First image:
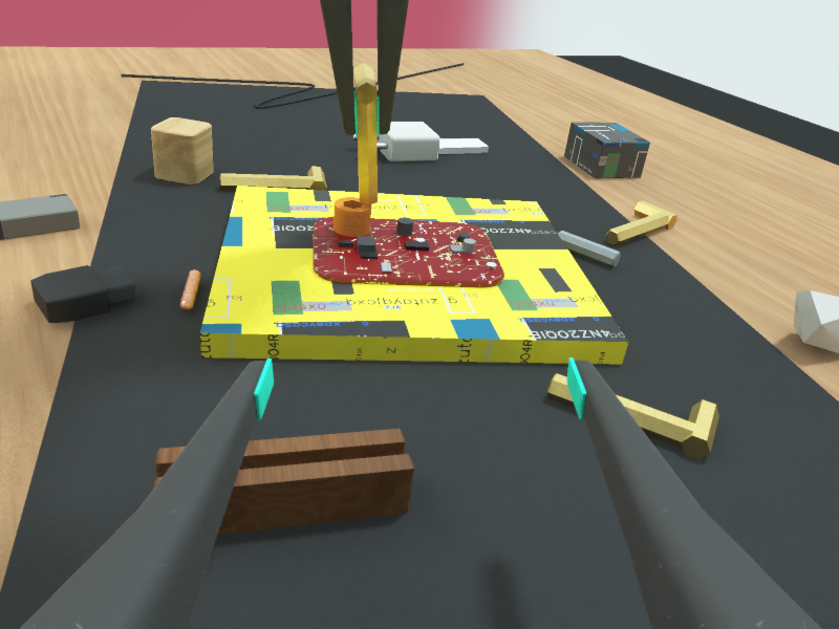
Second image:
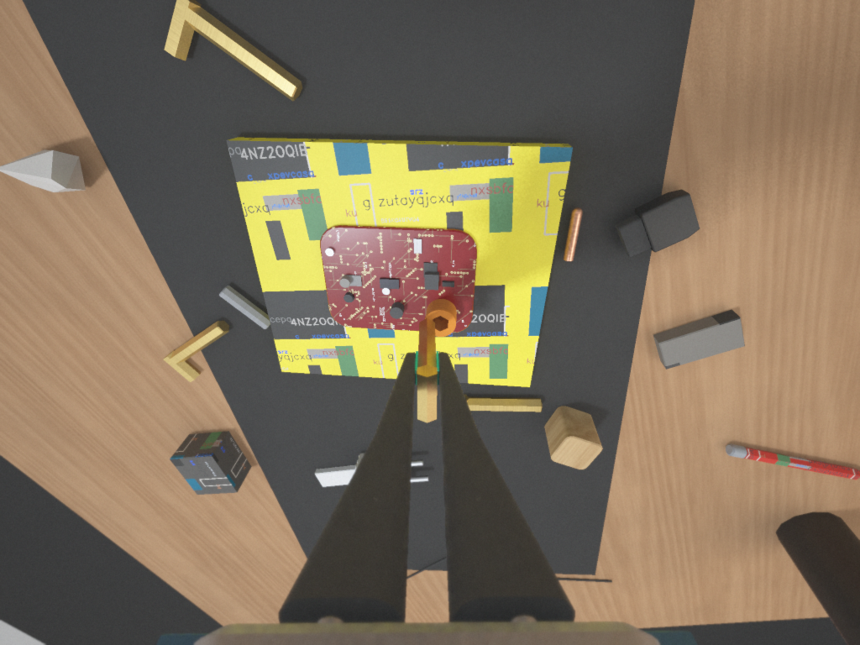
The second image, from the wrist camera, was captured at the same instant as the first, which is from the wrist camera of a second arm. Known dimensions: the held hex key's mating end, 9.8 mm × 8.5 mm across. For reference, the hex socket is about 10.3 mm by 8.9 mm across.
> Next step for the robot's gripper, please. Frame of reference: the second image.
Swing the held hex key's rear end 4.5 deg to the left and 7.1 deg further from the camera, pivoting on its tip. Move the held hex key 7.0 mm to the right and 1.4 mm nearer to the camera. Then push it straight in.
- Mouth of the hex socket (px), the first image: [353, 204]
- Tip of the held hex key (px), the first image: [368, 201]
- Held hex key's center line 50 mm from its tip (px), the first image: [366, 98]
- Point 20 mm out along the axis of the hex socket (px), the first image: [355, 163]
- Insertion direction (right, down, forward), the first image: [-0.11, 0.86, 0.50]
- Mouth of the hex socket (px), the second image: [440, 323]
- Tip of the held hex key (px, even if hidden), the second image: [427, 325]
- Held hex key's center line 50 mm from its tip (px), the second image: [427, 375]
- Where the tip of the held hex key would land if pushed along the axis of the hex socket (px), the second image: [427, 324]
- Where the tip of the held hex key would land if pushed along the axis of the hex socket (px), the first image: [368, 204]

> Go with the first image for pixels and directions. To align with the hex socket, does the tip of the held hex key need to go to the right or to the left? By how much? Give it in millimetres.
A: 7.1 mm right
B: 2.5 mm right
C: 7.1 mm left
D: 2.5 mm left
C
